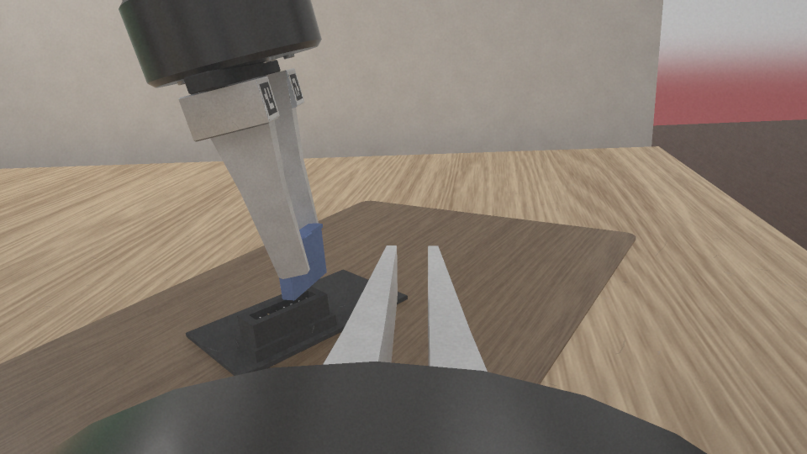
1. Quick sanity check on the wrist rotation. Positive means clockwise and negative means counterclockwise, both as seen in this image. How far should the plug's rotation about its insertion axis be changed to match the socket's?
27°
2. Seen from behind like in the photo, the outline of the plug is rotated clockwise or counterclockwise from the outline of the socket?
counterclockwise
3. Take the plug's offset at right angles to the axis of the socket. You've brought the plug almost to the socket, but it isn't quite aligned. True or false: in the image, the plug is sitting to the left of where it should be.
False
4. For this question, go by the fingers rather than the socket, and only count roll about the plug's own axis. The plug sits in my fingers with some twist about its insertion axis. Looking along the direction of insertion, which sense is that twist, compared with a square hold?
Clockwise
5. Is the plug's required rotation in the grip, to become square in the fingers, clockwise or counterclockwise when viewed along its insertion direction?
Counterclockwise
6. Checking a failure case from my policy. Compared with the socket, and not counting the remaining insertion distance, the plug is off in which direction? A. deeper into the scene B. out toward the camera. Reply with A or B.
A
